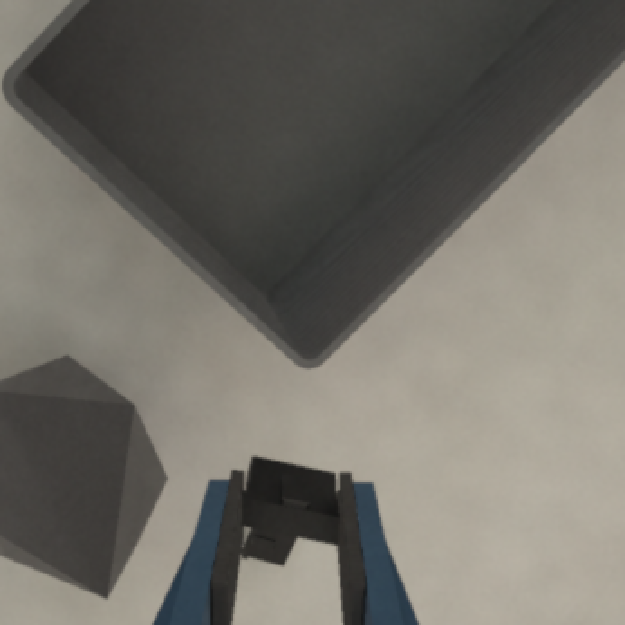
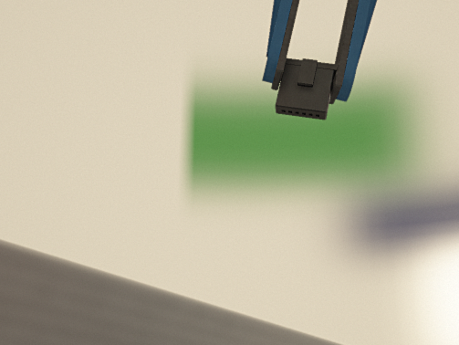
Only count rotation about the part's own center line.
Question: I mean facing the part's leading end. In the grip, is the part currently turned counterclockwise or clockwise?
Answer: Counterclockwise
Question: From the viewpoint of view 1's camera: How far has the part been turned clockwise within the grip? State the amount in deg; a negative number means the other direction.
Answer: 12
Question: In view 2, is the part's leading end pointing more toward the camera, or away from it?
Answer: Toward
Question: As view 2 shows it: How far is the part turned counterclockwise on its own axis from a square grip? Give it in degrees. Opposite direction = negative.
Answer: 12
